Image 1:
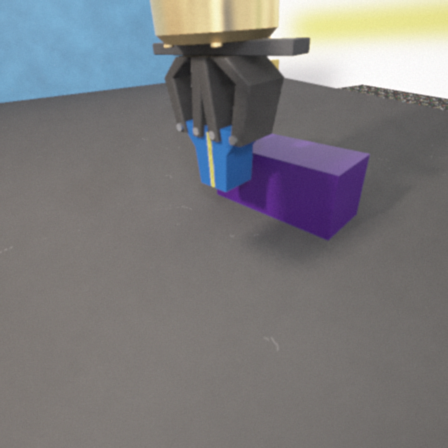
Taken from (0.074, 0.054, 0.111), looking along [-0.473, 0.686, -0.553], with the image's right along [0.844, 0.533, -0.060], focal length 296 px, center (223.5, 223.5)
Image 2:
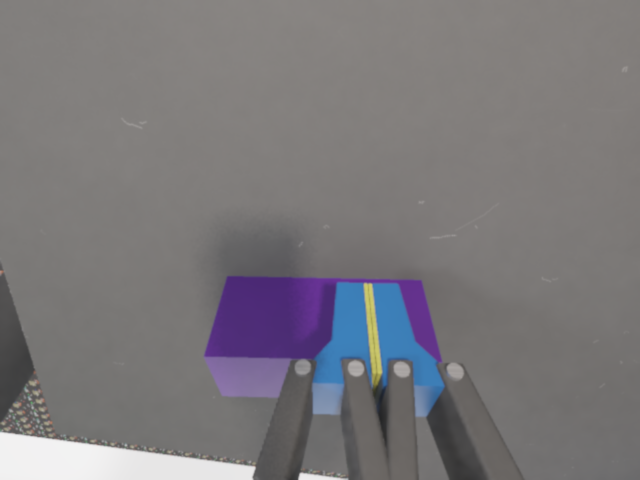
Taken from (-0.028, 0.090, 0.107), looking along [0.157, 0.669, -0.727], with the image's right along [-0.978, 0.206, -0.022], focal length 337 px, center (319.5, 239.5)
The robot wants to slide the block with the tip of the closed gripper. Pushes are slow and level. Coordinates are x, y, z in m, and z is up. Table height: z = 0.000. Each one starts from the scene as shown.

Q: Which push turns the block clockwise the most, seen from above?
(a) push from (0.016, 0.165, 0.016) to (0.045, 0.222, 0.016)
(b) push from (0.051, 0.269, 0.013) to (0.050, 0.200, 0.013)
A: (b)

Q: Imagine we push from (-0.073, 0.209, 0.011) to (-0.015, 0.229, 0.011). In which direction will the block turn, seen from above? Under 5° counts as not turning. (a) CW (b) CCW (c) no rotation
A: a

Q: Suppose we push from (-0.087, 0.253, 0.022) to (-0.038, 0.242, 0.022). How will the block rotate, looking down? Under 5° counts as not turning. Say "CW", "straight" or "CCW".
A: straight

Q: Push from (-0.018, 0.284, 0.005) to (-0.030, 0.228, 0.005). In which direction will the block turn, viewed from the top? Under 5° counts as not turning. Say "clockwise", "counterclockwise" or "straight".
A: counterclockwise

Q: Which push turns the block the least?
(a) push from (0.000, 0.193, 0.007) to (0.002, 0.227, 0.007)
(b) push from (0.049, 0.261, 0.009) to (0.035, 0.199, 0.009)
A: (a)
